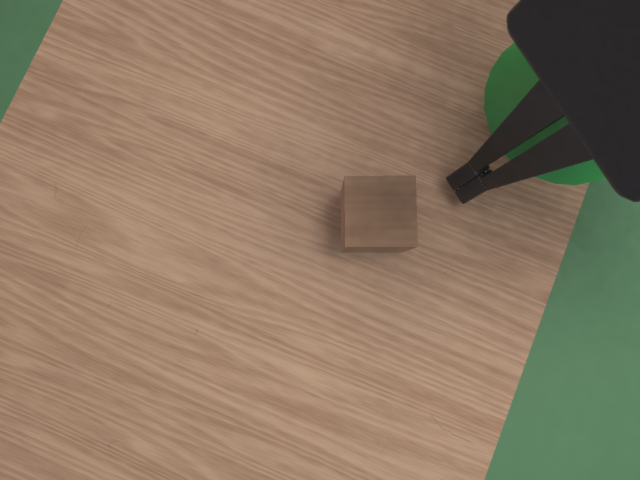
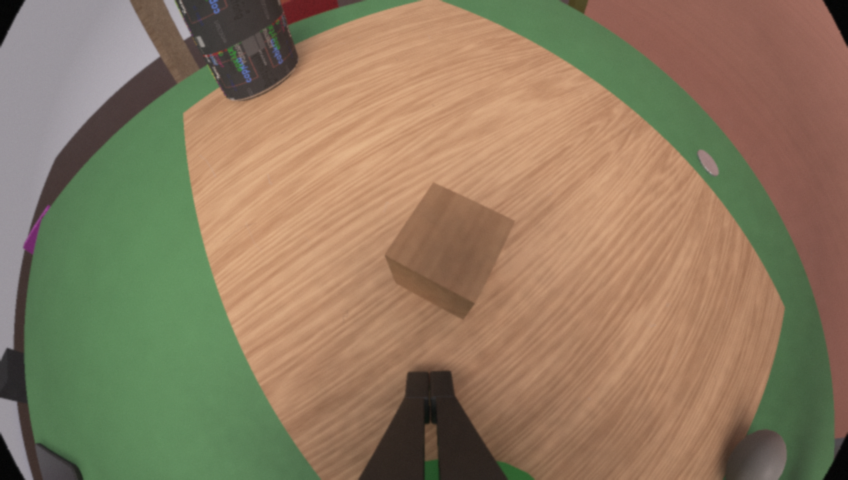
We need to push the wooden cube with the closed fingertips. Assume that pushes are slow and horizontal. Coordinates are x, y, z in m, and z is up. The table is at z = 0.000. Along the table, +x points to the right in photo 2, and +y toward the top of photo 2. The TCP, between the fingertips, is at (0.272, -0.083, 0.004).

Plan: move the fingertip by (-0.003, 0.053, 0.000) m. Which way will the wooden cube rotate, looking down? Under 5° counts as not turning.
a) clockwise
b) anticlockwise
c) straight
a
